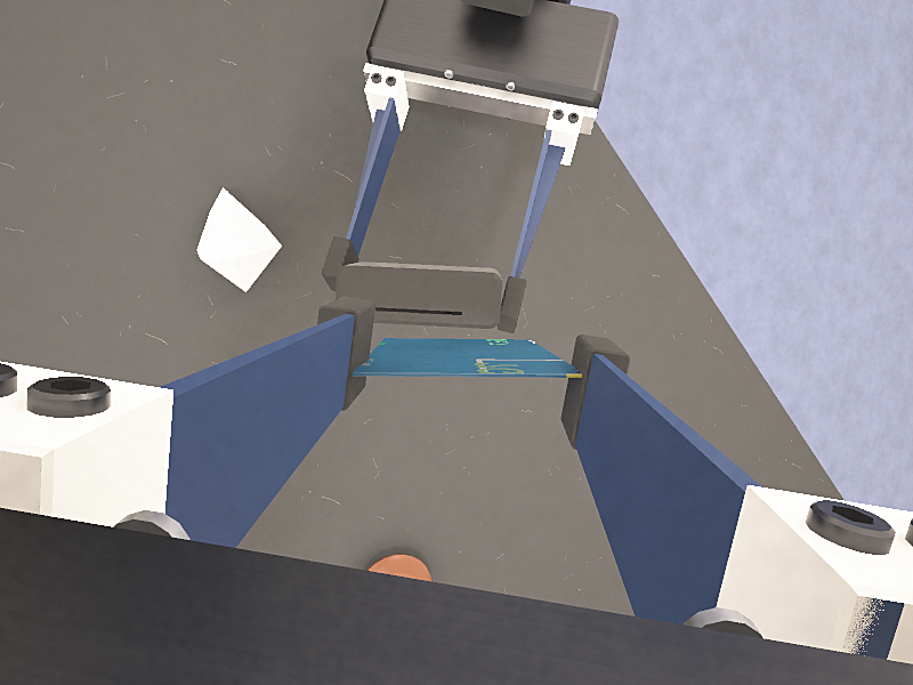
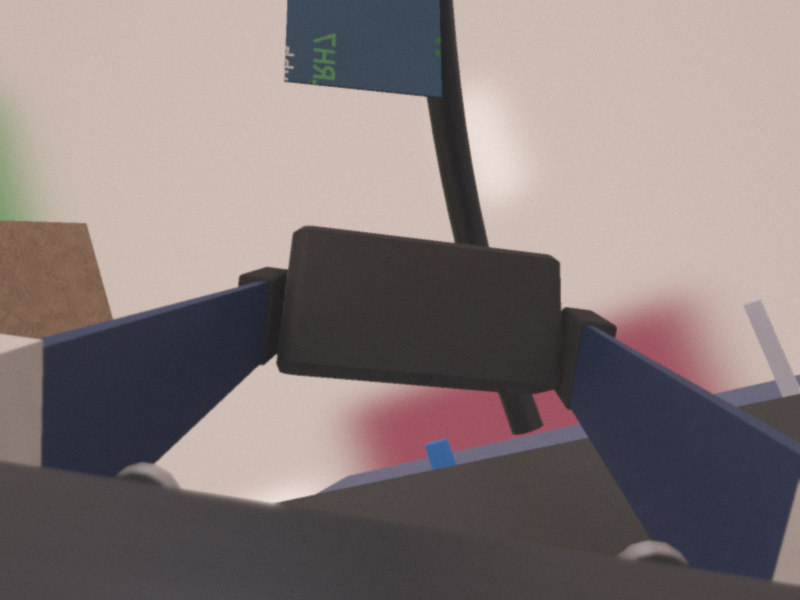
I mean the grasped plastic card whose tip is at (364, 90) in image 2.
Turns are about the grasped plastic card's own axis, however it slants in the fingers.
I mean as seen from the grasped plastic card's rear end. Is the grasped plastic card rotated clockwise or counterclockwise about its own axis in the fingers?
Counterclockwise
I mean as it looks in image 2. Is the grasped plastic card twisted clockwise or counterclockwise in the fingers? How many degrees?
8 degrees clockwise
